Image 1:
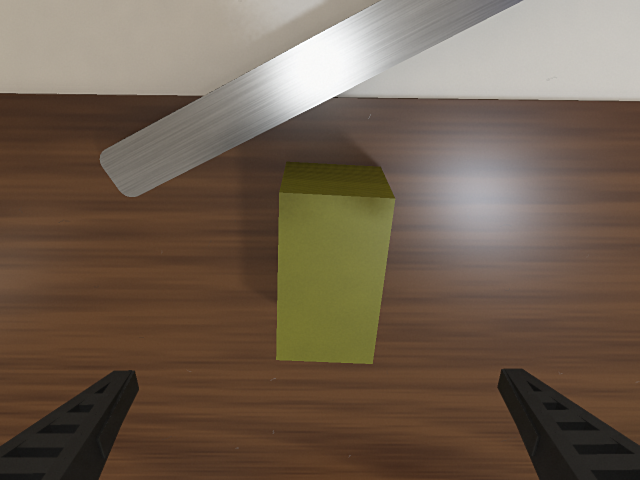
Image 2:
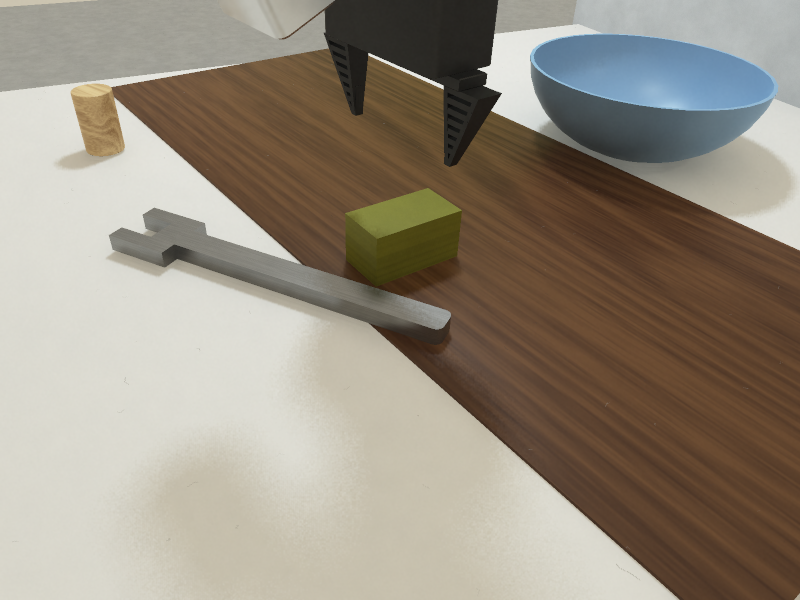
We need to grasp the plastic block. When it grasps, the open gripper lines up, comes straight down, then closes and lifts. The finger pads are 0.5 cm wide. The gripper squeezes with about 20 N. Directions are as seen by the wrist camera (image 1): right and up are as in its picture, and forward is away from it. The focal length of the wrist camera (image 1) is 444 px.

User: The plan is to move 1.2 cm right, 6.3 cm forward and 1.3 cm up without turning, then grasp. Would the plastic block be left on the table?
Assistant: No

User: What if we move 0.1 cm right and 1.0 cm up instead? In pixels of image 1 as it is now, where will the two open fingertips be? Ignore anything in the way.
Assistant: (144, 332) and (505, 330)

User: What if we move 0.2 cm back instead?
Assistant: (133, 382) and (502, 380)

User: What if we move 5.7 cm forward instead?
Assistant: (205, 327) and (432, 326)

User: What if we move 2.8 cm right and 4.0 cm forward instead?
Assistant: (282, 338) and (537, 337)
